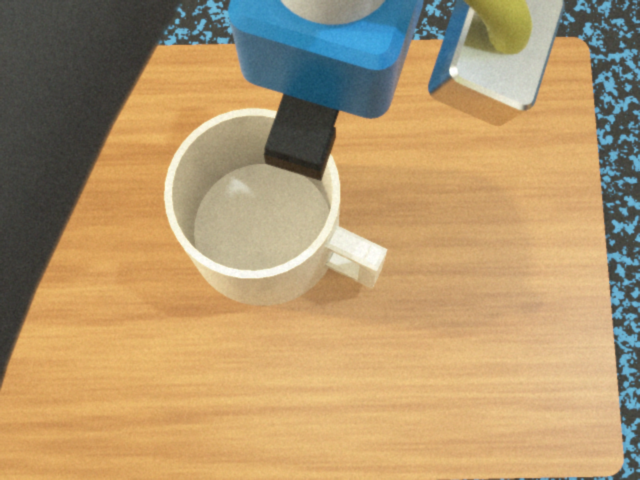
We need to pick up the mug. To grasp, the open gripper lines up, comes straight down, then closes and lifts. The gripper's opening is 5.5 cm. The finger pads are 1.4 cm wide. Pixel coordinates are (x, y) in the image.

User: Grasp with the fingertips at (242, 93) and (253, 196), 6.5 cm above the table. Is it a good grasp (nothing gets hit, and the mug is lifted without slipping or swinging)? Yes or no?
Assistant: Yes
